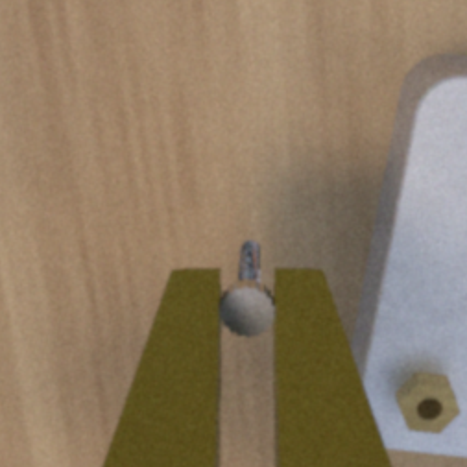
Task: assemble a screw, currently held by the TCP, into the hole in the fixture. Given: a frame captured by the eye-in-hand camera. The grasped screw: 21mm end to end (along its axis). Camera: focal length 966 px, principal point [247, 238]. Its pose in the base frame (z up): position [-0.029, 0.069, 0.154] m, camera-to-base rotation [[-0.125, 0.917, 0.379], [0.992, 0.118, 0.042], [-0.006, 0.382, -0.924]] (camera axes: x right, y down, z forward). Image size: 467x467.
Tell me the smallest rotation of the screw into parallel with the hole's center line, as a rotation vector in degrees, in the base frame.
[-1, 0, 0]
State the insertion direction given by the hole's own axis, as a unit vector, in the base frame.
[0.00, 0.00, -1.00]
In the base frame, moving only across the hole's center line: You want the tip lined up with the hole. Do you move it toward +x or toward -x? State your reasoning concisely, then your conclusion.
Move to the right ≈ 22.8 mm, along [-0.32, 0.95, 0.00]
Move further from the camera ≈ 34.5 mm, along [0.95, 0.32, 0.00]
x: 22.8 × -0.32 + 34.5 × 0.95 = 25.5 mm
So: +x
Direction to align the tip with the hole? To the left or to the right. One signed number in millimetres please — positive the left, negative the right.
-22.8
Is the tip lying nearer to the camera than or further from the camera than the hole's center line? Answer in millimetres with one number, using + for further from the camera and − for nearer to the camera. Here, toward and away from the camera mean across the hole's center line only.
-34.5
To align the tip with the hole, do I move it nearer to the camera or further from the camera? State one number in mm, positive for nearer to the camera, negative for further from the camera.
-34.5
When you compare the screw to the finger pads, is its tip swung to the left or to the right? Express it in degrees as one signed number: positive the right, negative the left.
1
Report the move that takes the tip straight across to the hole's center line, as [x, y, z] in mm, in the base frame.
[25.5, 32.5, 0.0]
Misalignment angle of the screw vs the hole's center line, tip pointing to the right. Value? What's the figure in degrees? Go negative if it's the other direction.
1
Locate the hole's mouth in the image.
[429, 409]
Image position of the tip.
[250, 248]
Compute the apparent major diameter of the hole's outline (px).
27
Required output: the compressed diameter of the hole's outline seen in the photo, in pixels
22
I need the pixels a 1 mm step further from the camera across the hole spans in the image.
5.2
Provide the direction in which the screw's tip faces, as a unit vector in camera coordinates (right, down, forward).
[0.02, -0.38, 0.92]
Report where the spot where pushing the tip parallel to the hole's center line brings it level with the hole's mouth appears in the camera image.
[250, 241]
